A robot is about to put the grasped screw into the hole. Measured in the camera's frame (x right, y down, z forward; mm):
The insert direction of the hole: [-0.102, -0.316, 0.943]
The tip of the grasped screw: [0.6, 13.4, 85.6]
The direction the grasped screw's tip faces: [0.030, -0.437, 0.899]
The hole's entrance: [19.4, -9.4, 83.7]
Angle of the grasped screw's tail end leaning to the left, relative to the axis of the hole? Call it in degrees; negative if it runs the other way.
8

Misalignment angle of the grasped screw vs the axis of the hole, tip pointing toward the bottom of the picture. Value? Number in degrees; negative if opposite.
-7

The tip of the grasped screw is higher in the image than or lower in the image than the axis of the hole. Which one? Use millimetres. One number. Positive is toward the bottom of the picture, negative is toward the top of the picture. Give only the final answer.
22.2

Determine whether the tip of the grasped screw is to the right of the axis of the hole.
No
